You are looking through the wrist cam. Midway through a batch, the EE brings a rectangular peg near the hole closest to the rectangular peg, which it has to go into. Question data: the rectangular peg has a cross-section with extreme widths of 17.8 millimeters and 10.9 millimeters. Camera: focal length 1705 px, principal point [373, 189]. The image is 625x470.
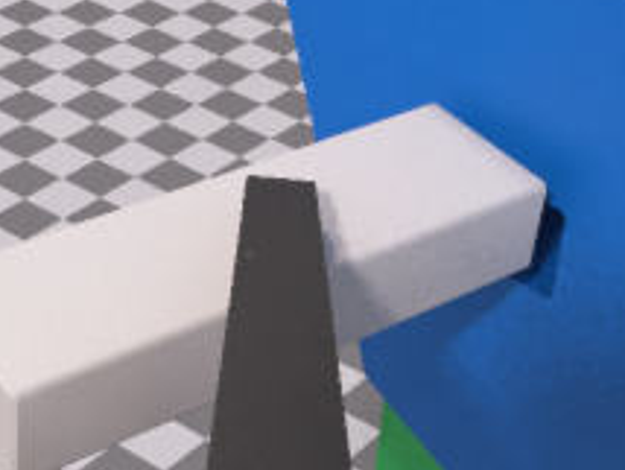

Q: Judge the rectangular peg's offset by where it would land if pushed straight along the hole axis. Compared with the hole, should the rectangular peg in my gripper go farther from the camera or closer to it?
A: It should go farther from the camera.
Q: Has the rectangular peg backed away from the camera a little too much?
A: No
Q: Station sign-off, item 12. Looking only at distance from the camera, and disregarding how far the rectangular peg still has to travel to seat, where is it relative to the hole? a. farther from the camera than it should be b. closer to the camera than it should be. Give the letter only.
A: b
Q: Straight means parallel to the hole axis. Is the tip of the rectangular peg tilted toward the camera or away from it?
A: toward
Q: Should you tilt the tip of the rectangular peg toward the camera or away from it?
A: away
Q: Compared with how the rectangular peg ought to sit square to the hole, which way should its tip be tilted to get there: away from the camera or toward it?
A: Away from the camera
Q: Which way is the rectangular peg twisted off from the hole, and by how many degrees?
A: Clockwise, 3.1°
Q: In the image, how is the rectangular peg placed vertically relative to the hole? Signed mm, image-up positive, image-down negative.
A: +4.1 mm
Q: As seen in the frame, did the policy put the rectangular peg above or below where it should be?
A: Above
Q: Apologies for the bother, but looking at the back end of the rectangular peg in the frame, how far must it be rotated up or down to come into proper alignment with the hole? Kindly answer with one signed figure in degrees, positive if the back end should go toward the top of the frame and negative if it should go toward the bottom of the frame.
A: -4.7°
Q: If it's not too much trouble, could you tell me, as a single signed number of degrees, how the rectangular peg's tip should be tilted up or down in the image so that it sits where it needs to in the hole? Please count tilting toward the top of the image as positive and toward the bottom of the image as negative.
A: +4.7°
